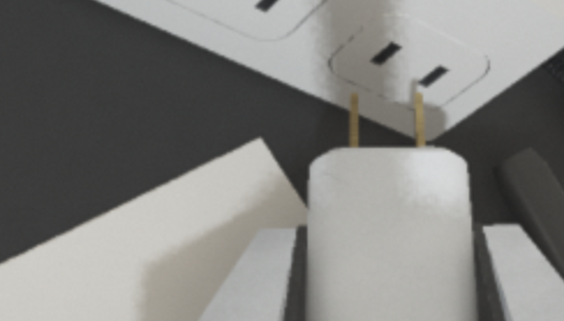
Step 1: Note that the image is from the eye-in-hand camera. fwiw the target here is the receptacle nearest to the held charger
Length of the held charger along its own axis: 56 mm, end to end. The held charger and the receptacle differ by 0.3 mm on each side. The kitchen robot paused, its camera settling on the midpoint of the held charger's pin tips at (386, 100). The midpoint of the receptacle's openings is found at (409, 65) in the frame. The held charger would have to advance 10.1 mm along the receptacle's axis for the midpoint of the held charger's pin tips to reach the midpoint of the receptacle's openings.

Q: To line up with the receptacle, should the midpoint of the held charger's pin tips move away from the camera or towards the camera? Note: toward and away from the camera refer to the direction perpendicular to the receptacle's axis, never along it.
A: away
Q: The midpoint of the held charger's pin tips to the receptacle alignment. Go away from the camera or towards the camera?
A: away
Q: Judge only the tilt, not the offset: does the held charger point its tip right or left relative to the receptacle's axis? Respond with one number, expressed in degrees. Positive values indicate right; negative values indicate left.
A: 0
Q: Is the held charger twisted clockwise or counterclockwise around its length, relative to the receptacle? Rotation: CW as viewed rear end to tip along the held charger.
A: counterclockwise
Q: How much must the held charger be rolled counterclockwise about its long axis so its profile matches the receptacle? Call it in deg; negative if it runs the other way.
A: -37
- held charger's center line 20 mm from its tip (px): (388, 186)
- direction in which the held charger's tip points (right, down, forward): [-0.01, -0.77, 0.63]
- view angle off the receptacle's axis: 51°
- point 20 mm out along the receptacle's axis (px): (413, 145)
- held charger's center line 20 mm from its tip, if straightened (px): (388, 186)
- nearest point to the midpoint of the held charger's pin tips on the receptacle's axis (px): (411, 104)
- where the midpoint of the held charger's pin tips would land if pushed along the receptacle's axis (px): (385, 62)
